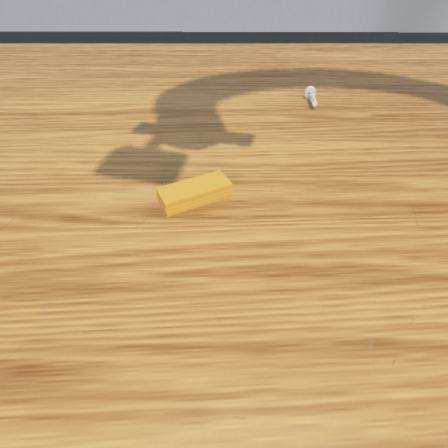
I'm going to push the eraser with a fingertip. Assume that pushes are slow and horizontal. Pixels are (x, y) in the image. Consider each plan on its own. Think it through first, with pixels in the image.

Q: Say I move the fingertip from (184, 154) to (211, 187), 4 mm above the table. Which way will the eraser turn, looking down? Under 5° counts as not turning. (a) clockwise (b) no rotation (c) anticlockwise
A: Center of mass: (195, 192)
Looking along the push, its line passes 14 mm left of the center of mass.
Pushing on the left turns it clockwise.
Answer: a

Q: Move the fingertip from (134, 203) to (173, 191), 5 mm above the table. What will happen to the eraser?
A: Center of mass: (195, 192)
Looking along the push, its line passes 9 mm left of the center of mass.
Pushing on the left turns it clockwise.
Answer: It slides, and turns clockwise by about 20° (seen from above).

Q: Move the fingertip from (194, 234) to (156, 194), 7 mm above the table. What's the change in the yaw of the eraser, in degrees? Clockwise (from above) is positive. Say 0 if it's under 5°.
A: Center of mass: (195, 192)
Looking along the push, its line passes 25 mm left of the center of mass.
Pushing on the left turns it clockwise.
Answer: 40

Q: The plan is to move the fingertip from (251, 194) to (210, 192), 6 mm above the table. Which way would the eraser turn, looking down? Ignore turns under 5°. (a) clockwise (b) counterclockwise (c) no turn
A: Center of mass: (195, 192)
The line of the push goes through the center of mass.
The fingertip meets that side 60° from head-on, so it slides along it, and the force ends up right of the center of mass.
That turns it counterclockwise.
Answer: b

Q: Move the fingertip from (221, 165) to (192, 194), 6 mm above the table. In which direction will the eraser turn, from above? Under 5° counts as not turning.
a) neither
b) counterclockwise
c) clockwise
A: Center of mass: (195, 192)
The line of the push goes through the center of mass.
The fingertip meets that side 56° from head-on, so it slides along it, and the force ends up left of the center of mass.
That turns it clockwise.
Answer: c

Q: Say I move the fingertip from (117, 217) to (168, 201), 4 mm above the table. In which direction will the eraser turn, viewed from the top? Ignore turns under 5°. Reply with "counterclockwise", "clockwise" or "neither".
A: Center of mass: (195, 192)
The line of the push goes through the center of mass.
That leaves almost no lever to turn it.
Answer: neither

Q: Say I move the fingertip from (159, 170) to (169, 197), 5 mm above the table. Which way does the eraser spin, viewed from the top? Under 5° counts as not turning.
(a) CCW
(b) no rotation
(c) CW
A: Center of mass: (195, 192)
Looking along the push, its line passes 19 mm right of the center of mass.
Pushing on the right turns it counterclockwise.
Answer: a

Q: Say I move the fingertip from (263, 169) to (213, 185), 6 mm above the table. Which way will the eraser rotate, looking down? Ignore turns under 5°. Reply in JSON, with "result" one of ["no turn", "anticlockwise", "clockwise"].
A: Center of mass: (195, 192)
The line of the push goes through the center of mass.
That leaves almost no lever to turn it.
Answer: {"result": "no turn"}
